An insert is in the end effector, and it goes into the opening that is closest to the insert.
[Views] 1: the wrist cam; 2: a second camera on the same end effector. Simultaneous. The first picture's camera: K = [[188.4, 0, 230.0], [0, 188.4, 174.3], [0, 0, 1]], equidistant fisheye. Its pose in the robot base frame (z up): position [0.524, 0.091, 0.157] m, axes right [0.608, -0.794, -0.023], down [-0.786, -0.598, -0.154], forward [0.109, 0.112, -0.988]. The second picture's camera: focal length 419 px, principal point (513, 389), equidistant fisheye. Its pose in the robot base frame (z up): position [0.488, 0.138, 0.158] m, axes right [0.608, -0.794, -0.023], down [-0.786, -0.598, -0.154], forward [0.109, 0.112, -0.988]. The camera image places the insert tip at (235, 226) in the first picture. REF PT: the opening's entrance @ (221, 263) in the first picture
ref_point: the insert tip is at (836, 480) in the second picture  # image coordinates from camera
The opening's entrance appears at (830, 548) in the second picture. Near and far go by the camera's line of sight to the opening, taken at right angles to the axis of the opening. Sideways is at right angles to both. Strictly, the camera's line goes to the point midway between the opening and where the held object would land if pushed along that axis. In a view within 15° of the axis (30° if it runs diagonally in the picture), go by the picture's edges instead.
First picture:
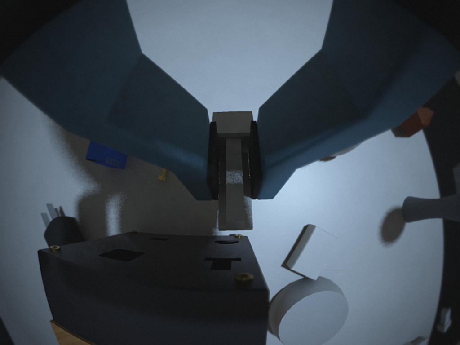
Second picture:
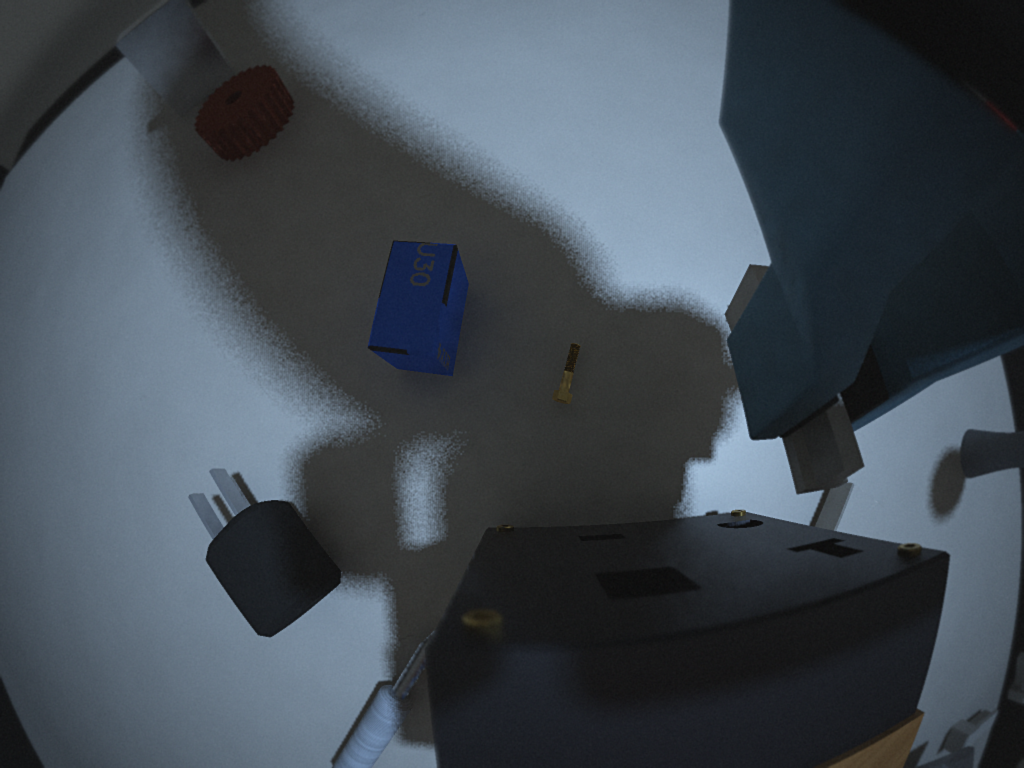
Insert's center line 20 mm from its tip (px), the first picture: (234, 174)
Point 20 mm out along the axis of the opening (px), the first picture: (220, 201)
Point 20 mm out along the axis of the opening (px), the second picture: (831, 436)
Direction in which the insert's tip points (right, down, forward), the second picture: [0.01, 0.86, -0.52]
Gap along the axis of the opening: 12 mm
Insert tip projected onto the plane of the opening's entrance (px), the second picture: (834, 541)
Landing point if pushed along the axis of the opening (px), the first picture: (236, 259)
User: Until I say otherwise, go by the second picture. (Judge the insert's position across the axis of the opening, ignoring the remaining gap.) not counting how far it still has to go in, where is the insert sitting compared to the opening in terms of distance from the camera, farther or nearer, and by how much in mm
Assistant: farther, 6 mm
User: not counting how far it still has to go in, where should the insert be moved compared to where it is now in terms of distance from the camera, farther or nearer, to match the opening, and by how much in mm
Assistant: nearer, 6 mm
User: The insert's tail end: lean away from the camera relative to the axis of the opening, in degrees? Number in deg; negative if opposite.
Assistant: 16
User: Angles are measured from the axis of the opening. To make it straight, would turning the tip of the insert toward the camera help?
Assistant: No
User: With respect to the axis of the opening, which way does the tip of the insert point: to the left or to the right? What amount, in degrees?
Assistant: Right, 15°
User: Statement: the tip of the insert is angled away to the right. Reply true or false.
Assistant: true
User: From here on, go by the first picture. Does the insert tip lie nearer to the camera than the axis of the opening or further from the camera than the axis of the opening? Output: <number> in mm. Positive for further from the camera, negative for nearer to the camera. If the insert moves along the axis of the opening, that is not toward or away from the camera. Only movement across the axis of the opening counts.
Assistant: 4
